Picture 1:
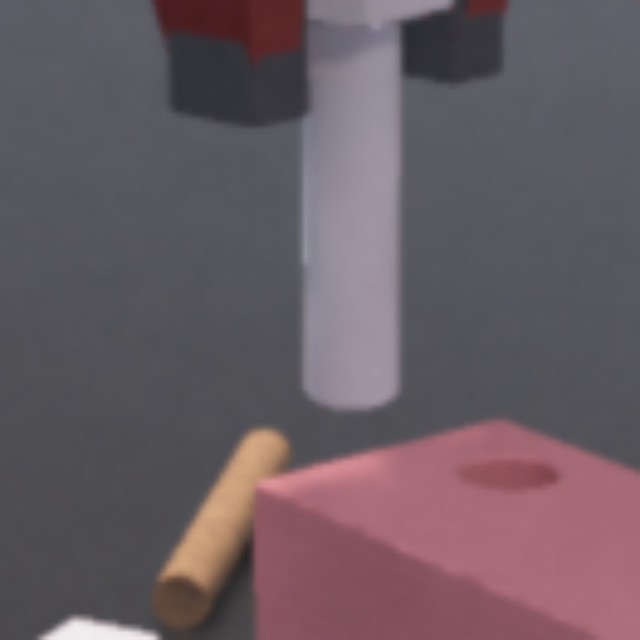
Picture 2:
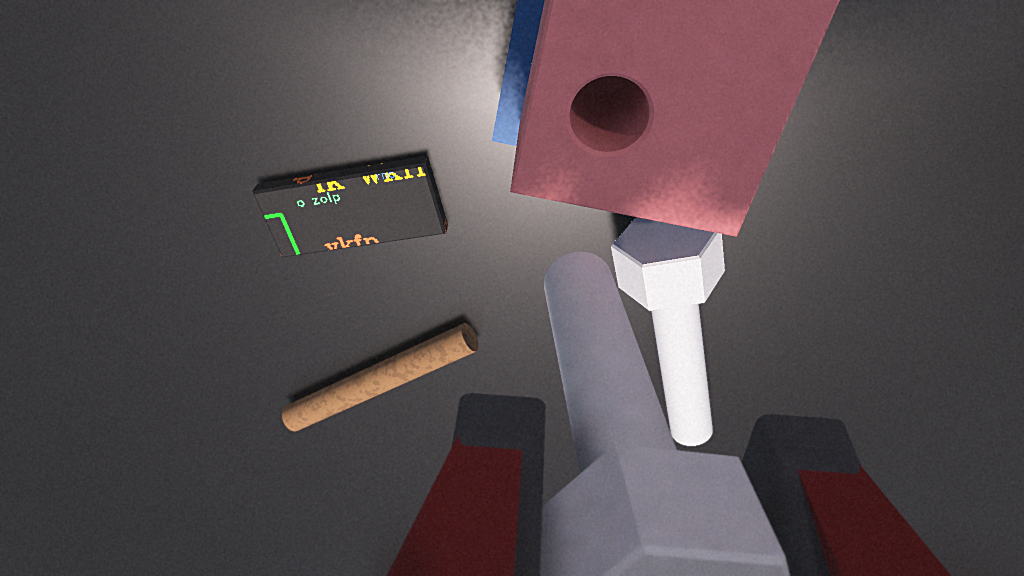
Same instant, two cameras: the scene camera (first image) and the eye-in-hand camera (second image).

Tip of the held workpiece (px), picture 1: (352, 387)
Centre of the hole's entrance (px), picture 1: (510, 471)
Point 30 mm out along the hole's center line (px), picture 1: (515, 211)
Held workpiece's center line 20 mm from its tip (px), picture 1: (351, 230)
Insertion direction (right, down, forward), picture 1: [-0.06, 0.95, 0.32]
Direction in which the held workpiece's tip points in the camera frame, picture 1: [-0.07, 0.89, 0.46]
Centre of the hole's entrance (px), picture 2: (609, 116)
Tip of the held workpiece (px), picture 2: (577, 282)
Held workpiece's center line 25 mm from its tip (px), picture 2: (605, 380)
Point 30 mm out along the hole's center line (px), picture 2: (623, 225)
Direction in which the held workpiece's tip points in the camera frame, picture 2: [-0.06, -0.50, 0.86]
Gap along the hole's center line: 3.4 mm
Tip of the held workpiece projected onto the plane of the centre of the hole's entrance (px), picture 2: (577, 270)
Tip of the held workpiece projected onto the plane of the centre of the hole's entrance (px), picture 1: (352, 415)
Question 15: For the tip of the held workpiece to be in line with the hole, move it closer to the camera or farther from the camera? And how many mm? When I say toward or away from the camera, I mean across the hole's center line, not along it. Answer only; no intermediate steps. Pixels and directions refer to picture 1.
18.8 mm closer
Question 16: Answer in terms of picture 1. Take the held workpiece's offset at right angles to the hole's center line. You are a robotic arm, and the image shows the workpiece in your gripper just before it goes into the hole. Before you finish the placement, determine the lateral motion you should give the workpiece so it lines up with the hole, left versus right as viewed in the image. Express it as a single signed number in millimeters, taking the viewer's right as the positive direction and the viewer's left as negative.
+18.0 mm
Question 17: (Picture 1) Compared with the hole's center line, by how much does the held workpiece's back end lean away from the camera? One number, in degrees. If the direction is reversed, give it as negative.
-9
